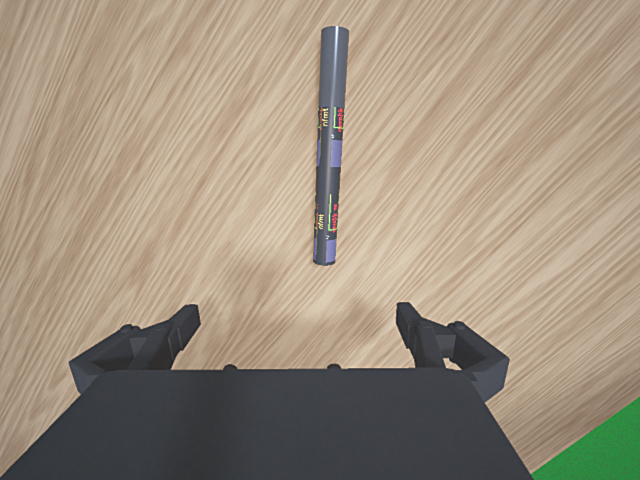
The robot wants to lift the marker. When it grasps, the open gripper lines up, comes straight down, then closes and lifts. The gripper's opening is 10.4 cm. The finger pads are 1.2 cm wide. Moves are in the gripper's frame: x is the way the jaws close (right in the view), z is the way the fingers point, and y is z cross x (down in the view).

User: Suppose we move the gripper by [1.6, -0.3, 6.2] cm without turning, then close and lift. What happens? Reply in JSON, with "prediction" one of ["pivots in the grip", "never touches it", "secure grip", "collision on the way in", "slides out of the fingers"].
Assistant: {"prediction": "secure grip"}
